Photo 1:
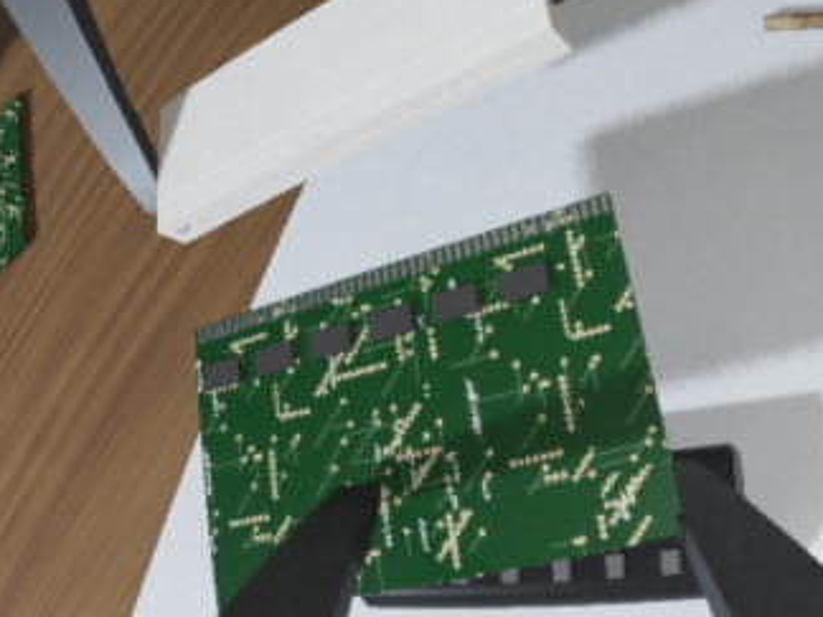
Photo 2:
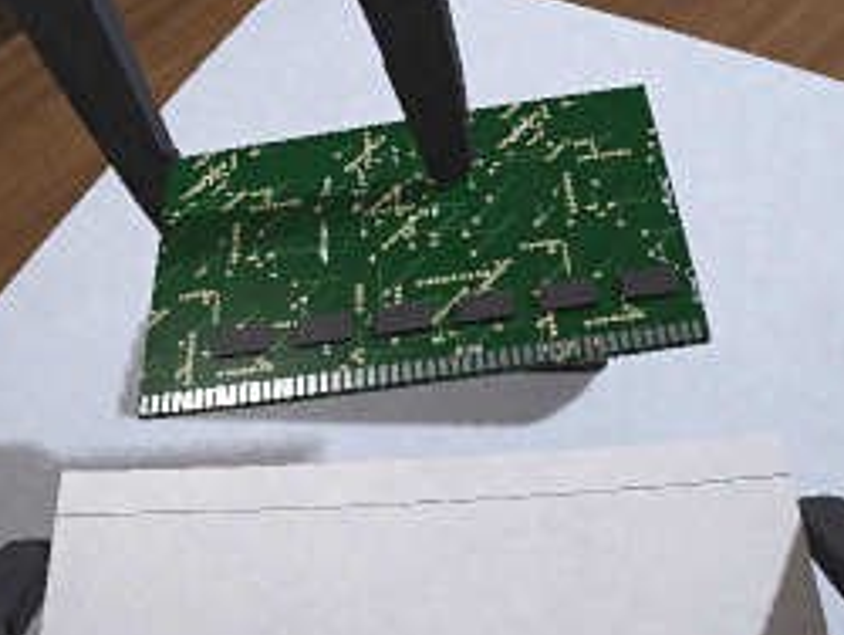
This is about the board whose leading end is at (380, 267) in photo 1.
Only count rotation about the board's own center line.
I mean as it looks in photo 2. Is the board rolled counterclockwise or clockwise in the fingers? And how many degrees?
clockwise, 20°
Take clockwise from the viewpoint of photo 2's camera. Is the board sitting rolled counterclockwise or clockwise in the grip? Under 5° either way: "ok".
clockwise
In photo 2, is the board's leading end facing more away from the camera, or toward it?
toward
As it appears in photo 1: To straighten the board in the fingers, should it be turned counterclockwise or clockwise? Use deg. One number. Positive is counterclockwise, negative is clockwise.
-20
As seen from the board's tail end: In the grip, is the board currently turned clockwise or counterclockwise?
counterclockwise
